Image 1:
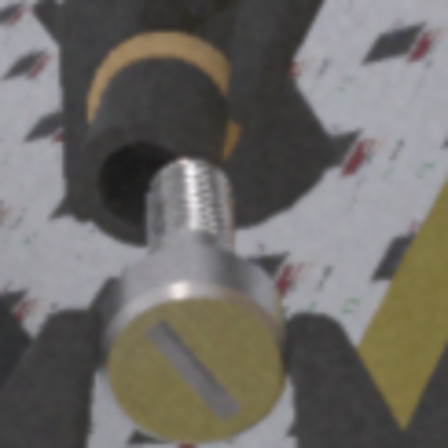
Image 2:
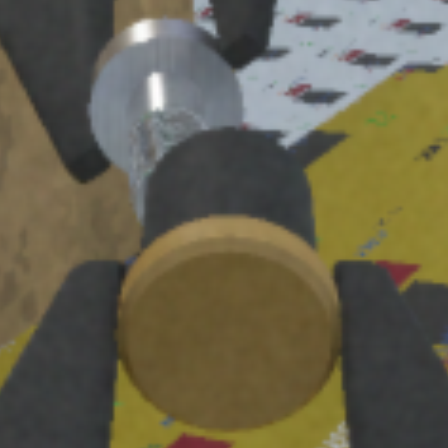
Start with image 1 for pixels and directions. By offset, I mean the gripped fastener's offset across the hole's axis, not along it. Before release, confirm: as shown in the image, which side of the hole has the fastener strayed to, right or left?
Right

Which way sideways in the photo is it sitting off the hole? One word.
right

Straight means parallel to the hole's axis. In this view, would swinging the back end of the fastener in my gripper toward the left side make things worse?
No

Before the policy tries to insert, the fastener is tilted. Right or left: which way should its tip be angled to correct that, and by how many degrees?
Right, 6 degrees

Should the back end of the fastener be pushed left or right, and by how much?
Left, 6°

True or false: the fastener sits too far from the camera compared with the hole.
False

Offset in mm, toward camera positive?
2.5 mm
